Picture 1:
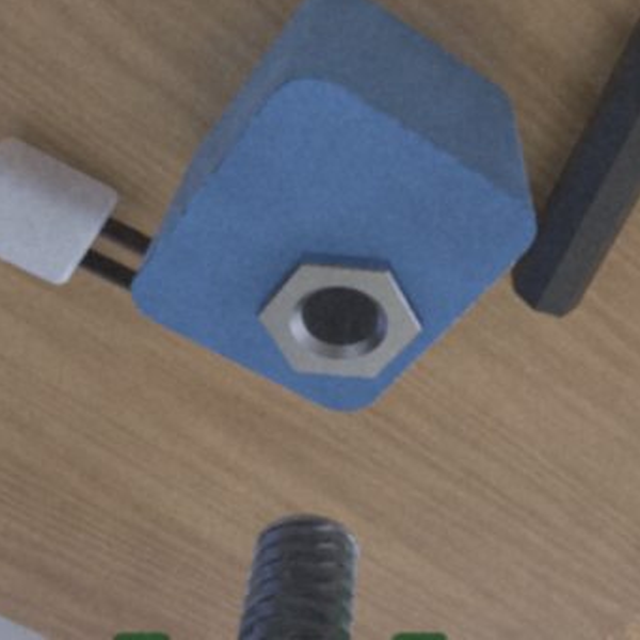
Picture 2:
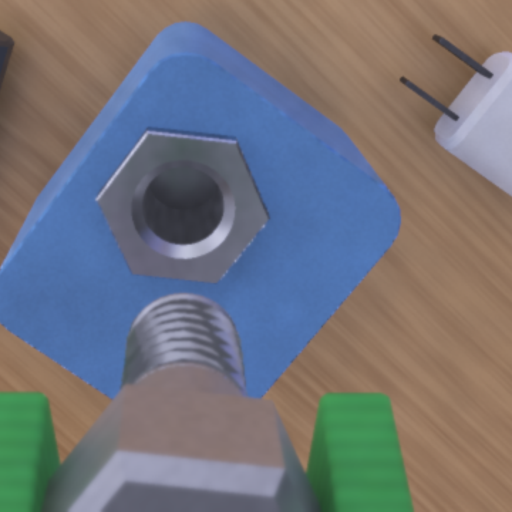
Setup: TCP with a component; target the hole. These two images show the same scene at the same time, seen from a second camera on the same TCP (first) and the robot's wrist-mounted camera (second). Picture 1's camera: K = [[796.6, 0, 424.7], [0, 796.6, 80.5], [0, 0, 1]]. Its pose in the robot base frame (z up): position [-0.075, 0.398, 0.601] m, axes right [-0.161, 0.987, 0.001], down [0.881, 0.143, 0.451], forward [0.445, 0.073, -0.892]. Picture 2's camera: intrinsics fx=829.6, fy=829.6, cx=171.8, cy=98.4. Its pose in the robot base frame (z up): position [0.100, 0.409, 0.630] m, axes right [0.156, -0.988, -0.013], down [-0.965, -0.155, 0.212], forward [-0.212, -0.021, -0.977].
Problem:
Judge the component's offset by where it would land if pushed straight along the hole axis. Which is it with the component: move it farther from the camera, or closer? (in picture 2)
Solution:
Move it closer to the camera, 2.0 mm.
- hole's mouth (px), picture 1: (339, 323)
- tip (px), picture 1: (307, 544)
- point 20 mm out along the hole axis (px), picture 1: (328, 402)
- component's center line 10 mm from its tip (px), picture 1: (298, 613)
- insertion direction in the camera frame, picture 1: [0.00, -0.45, 0.89]
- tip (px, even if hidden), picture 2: (183, 343)
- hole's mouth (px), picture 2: (183, 209)
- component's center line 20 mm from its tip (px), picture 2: (184, 429)
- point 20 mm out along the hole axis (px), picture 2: (183, 249)
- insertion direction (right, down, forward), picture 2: [0.01, -0.21, 0.98]
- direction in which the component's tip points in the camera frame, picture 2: [0.01, -0.21, 0.98]
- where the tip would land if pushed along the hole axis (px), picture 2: (183, 219)
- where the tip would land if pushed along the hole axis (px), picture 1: (338, 316)
